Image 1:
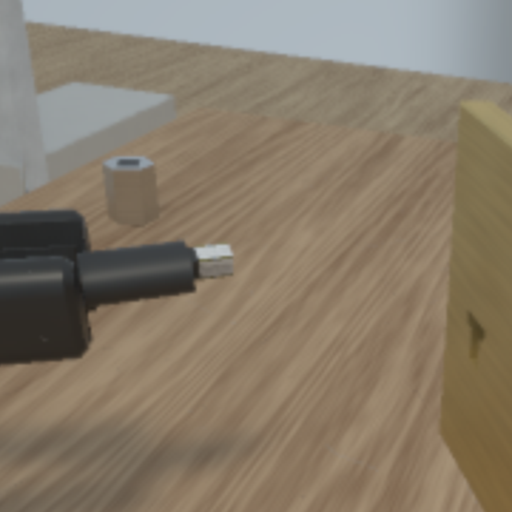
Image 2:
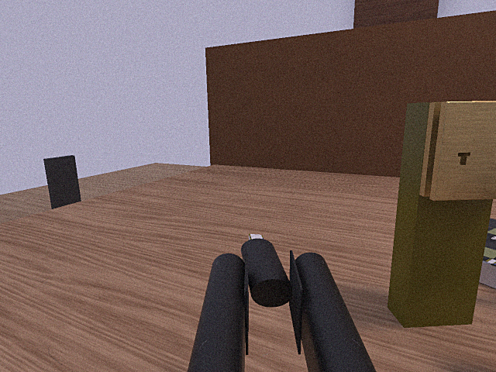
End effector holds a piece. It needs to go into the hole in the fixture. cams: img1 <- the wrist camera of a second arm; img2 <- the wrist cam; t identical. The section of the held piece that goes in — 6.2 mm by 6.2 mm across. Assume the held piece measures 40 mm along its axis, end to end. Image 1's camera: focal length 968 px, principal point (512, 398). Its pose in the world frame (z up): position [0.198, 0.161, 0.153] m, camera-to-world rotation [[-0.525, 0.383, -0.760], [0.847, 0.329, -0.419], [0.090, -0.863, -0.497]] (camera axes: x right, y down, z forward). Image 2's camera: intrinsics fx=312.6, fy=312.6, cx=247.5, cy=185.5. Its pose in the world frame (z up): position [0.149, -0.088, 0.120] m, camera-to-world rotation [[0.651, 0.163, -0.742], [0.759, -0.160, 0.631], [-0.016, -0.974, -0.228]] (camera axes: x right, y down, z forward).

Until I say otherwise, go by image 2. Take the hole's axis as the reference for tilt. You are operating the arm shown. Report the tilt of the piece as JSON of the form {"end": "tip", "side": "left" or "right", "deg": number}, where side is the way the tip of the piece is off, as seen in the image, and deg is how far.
{"end": "tip", "side": "left", "deg": 4}
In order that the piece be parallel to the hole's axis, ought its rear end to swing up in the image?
yes
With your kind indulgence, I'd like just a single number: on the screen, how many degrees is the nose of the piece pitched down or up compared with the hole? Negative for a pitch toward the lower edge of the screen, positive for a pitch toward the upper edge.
+3°
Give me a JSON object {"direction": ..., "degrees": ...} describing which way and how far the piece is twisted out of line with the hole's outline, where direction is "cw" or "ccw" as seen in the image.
{"direction": "cw", "degrees": 9}
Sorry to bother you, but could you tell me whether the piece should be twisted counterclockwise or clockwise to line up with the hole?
Counterclockwise
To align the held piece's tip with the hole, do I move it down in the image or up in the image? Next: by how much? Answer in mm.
33.8 mm up
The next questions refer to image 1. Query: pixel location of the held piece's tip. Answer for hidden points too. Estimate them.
(231, 260)
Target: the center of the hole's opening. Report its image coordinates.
(474, 342)
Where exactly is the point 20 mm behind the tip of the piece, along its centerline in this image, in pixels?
(141, 272)
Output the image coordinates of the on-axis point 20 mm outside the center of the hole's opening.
(325, 356)
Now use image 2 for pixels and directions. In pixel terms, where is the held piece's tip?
(254, 240)
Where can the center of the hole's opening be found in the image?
(463, 158)
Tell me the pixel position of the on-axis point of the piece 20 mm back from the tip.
(261, 262)
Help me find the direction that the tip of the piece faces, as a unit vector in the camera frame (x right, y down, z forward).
[-0.13, -0.28, 0.95]
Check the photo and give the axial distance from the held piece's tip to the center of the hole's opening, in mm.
19.8
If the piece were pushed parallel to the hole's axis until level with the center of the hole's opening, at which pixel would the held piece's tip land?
(251, 225)
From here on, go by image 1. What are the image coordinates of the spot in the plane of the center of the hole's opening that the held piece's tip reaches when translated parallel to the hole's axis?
(316, 256)
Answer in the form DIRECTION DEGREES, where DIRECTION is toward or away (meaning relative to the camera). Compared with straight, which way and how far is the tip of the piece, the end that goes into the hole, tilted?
away 3
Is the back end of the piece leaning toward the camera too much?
Yes
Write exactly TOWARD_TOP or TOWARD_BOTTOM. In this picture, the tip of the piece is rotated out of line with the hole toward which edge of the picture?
TOWARD_TOP
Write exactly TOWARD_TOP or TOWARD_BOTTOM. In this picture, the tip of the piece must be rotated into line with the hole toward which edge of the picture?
TOWARD_BOTTOM
